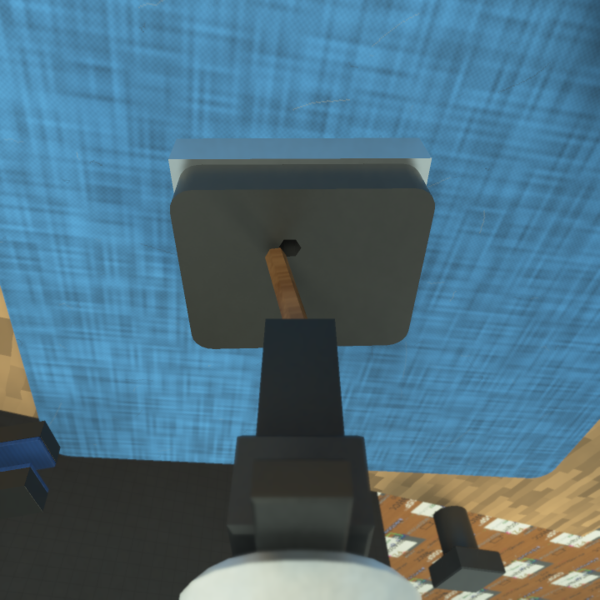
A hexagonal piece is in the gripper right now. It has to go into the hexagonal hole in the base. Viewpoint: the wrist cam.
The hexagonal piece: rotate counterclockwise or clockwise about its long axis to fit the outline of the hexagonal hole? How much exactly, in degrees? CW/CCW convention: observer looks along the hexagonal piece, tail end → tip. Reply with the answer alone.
1° clockwise

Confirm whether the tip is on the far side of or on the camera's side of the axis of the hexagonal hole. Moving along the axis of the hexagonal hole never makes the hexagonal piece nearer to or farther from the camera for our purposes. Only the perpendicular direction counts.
far side

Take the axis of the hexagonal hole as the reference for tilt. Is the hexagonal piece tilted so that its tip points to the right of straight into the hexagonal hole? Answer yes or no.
no

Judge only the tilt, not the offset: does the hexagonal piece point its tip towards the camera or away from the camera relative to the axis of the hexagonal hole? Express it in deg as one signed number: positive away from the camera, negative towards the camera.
0

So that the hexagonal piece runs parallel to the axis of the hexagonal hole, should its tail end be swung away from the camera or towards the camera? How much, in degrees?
0°

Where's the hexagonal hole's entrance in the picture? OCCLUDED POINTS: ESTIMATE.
(289, 248)

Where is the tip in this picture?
(275, 255)

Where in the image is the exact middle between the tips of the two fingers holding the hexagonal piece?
(300, 353)

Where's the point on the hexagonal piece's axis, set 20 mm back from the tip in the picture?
(285, 289)

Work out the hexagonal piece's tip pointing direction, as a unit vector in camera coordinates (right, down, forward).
[-0.21, -0.63, 0.75]

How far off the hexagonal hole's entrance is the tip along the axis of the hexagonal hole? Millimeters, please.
2.1 mm

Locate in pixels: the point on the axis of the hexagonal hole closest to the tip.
(289, 251)

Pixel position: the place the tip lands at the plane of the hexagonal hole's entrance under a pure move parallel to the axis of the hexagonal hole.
(275, 252)

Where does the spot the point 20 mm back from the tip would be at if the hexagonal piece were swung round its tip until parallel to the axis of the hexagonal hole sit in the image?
(275, 289)

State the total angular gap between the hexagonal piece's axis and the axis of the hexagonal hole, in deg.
10
